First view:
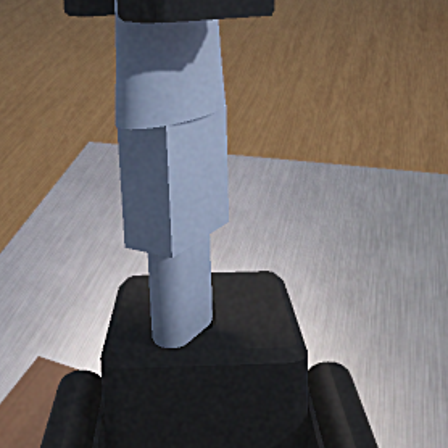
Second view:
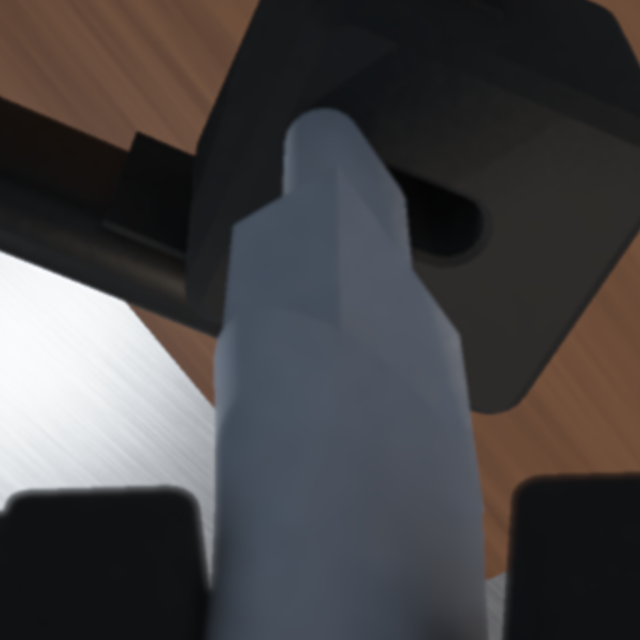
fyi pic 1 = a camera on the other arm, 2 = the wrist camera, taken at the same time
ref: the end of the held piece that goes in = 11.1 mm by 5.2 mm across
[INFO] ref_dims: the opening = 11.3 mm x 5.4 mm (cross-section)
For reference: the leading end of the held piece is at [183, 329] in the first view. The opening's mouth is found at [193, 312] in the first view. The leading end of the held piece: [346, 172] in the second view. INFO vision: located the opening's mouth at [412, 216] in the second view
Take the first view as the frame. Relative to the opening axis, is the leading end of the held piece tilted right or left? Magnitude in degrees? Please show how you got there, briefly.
Leading end at [183, 329]
30 mm back along its center line: [174, 120]
If it were straight, that would be at [174, 118]
The difference has a component of 0.5 px left
At about 7.64 px/mm, that's 0.5 / 7.64 = 0.1 mm
Its tail end leans asin(0.1 / 30) = 0° that way
Final answer: 0°

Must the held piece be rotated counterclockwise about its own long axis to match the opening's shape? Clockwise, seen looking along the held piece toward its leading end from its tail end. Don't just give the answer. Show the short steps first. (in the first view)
Across its leading end, its midline runs from [168, 325] to [198, 333]
Matched to the opening, that would run from [165, 330] to [200, 329]
So it's rolled about 32° clockwise
Final answer: Yes

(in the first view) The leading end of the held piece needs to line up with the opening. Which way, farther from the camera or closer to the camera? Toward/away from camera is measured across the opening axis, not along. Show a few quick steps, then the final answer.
The first view: leading end at [183, 329], opening at [193, 312]
The second view: leading end at [346, 172], opening at [412, 216]
Let g be the gap along the axis, d the offset away from the first view's camera, and s the offset to the right in the first view
s ≈ -1.6 mm
In the first view it looks -2.2 mm out along the axis: 0.9 g + 0.43 d = -2.2
In the second view it looks -4.1 mm across the axis (right is positive): 0.83 d - 0.56 s = -4.1
Solving: g = 0.4 mm, d = -6.0 mm
Final answer: Farther

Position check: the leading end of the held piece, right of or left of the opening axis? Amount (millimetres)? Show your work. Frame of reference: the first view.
Leading end at [183, 329], opening at [193, 312]
Gap along the axis ≈ 0.3 mm
Pushed straight in, it lands at [183, 332]
Its miss has a component of 11.1 px left
Scale that way ≈ 6.9 px/mm
Offset = 11.1 / 6.9 = 1.6 mm
Final answer: Left, 1.6 mm

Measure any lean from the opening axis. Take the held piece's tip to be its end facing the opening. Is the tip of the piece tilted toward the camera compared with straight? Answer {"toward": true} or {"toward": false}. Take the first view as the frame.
{"toward": false}

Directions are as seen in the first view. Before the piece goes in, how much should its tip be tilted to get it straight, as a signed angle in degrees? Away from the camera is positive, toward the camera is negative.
-2°
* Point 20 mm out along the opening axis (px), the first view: [188, 182]
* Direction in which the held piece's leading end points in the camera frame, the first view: [0.04, 0.97, 0.23]
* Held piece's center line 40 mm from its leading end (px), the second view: [358, 578]
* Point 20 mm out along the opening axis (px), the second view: [441, 385]
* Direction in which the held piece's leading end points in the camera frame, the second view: [0.00, -0.62, 0.79]
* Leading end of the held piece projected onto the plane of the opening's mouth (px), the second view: [346, 170]

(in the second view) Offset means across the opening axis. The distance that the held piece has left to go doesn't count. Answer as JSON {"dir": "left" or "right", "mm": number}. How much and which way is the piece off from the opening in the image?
{"dir": "left", "mm": 4.3}

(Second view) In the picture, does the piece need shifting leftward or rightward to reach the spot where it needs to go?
It needs shifting rightward.

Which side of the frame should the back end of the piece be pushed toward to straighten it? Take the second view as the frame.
Right
